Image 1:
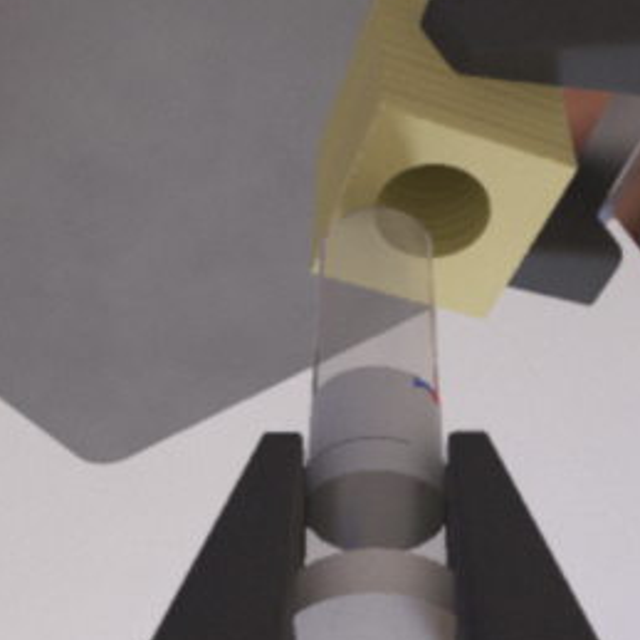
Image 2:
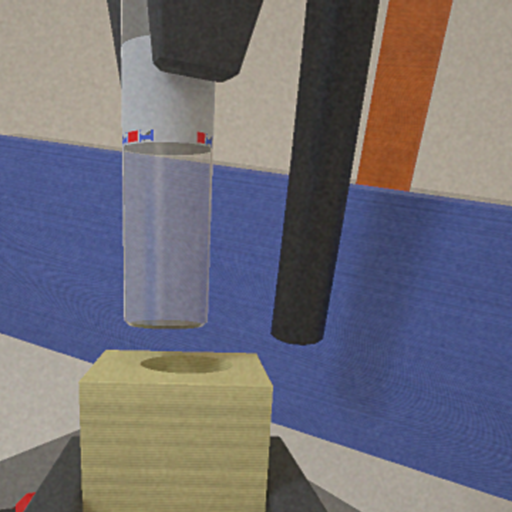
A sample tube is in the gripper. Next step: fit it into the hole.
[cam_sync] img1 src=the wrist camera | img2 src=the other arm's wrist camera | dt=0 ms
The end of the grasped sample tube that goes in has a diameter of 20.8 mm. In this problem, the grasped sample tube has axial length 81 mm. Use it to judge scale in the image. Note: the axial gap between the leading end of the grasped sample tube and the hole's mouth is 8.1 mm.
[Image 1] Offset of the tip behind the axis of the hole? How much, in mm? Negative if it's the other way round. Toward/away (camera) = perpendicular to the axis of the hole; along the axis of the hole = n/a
+1.5

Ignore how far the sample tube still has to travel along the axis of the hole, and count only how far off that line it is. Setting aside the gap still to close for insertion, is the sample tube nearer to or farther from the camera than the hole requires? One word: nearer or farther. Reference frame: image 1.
farther

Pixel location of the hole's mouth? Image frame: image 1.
(432, 212)

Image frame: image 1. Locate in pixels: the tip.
(376, 248)

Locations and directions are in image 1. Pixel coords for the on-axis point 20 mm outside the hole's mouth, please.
(436, 284)

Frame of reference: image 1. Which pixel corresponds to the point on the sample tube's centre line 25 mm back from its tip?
(375, 345)

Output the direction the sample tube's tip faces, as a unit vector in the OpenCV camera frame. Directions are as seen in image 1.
[0.00, -0.74, 0.67]

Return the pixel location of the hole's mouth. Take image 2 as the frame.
(186, 363)

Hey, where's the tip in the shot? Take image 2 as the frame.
(165, 324)

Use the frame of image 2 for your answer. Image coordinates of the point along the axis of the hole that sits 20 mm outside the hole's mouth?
(188, 277)

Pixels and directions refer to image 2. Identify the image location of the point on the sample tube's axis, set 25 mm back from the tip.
(167, 218)

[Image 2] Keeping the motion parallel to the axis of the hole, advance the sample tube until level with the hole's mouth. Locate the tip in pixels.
(165, 356)

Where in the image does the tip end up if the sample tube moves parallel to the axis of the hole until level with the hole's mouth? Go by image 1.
(376, 221)
